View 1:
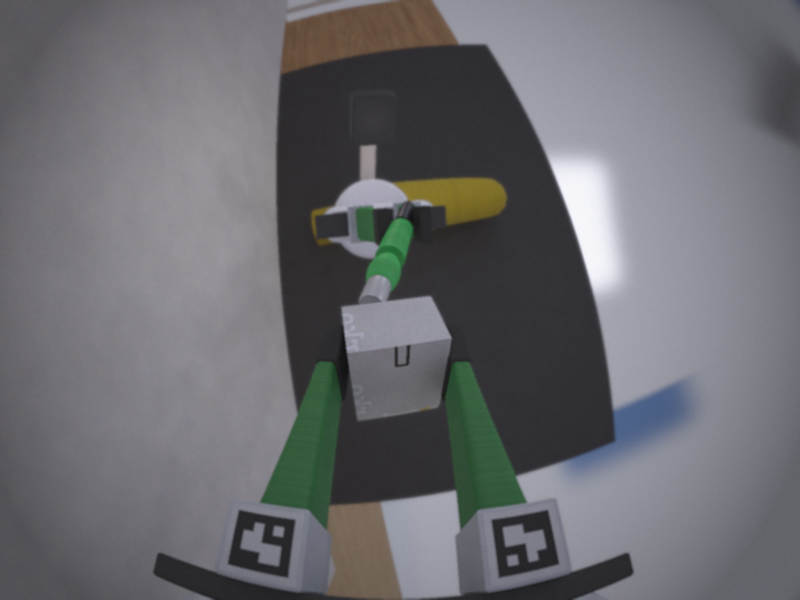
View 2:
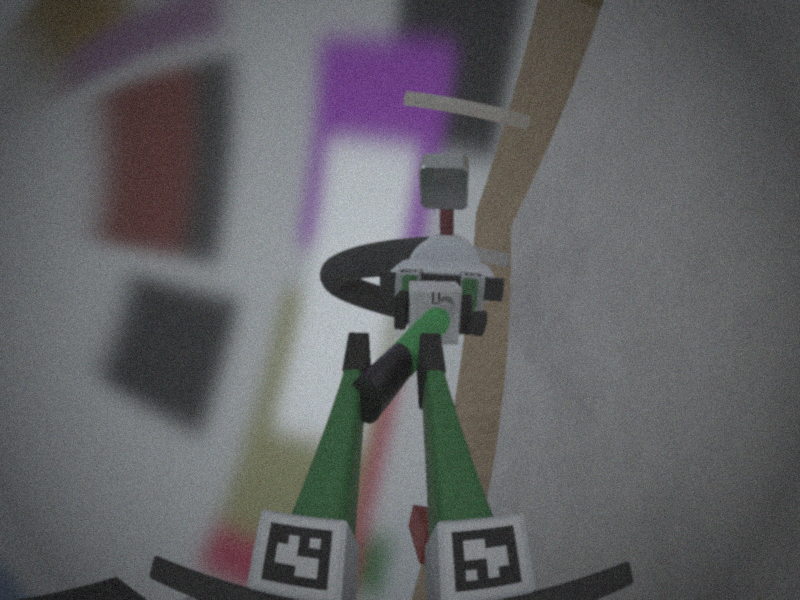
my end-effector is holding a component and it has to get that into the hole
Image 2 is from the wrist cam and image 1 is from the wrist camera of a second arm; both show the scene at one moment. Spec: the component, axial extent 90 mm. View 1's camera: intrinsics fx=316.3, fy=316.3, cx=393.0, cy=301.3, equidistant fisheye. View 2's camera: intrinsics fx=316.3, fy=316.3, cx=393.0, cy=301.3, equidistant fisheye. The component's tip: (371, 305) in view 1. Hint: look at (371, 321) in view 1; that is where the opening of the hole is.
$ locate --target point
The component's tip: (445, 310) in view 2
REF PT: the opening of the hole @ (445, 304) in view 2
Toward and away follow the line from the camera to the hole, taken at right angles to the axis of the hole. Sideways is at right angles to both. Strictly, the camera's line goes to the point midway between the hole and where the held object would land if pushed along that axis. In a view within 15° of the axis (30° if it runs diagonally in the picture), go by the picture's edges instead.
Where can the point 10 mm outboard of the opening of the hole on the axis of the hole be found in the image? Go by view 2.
(448, 310)

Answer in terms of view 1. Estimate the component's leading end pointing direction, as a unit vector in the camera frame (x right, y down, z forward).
[-0.18, 0.60, -0.78]

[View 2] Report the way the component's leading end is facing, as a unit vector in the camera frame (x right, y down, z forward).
[0.38, -0.24, 0.89]

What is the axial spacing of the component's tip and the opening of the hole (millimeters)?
8.9

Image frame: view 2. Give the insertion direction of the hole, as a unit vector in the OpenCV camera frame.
[0.01, -0.27, 0.96]

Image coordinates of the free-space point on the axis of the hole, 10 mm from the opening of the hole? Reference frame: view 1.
(366, 303)

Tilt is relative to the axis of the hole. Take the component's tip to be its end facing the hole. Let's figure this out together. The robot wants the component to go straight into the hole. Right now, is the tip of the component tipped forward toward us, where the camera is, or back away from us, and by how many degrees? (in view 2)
Back away from us, 11 degrees.

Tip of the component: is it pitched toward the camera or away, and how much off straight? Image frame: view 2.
Away, 11°

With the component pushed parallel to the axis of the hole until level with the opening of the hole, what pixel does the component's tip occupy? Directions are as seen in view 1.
(375, 322)

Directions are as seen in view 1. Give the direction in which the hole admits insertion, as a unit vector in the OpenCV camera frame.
[0.20, 0.59, -0.78]

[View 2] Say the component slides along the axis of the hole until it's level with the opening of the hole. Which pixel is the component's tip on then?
(443, 305)

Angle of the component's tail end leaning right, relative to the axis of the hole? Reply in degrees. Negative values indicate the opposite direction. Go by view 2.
-19

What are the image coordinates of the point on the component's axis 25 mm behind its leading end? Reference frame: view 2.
(432, 325)
